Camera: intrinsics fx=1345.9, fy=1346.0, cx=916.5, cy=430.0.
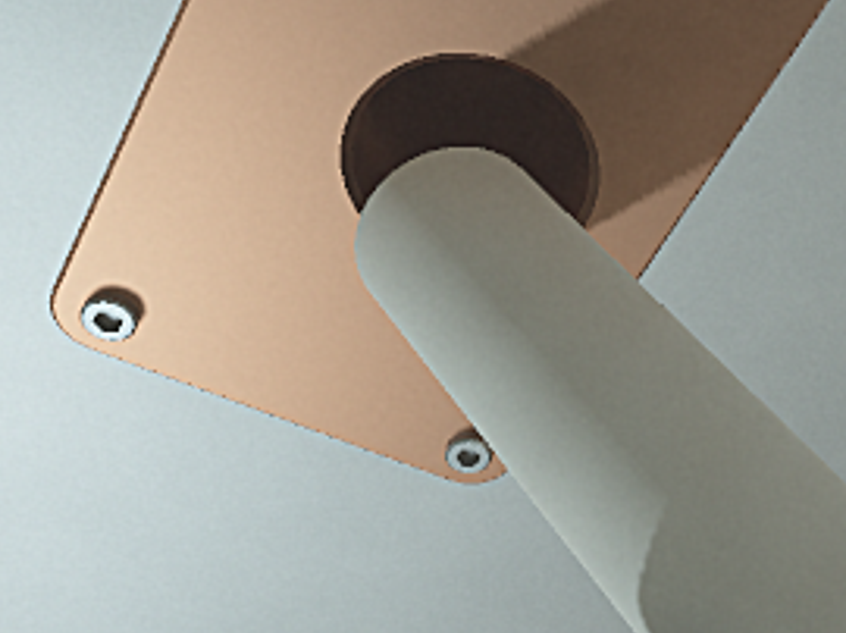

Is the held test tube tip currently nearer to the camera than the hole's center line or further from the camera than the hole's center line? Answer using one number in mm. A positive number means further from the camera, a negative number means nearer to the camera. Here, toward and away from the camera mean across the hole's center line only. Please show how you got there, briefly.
Tip at (448, 232), hole at (473, 171)
Gap along the axis ≈ 3.9 mm
Pushed straight in, it lands at (450, 213)
Its miss has a component of 45.3 px further from the camera
Scale that way ≈ 8.82 px/mm
Offset = 45.3 / 8.82 = 5.1 mm
So: 5.1
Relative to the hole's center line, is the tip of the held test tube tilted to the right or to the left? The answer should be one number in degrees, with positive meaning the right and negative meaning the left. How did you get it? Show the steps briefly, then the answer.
Tip at (448, 232)
50 mm back along its center line: (709, 521)
If it were straight, that would be at (409, 582)
The difference has a component of 293.8 px to the right
At about 13.82 px/mm, that's 293.8 / 13.82 = 21.3 mm
Its rear end leans asin(21.3 / 50) = 25° that way, so its tip points to the left
So: -25
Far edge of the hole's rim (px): (463, 268)
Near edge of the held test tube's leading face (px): (453, 152)
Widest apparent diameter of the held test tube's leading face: 176 px
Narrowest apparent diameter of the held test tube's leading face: 148 px
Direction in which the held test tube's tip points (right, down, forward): [-0.61, -0.54, 0.59]
